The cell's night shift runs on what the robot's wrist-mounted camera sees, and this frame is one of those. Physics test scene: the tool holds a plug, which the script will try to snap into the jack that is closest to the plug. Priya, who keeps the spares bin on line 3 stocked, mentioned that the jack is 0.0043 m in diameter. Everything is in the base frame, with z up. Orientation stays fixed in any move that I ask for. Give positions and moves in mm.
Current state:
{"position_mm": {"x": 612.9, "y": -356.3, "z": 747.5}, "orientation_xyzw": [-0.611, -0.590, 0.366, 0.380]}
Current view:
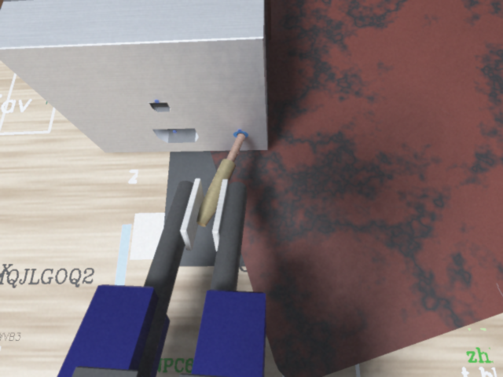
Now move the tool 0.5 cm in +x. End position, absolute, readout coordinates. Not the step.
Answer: {"x": 617.9, "y": -356.3, "z": 747.5}
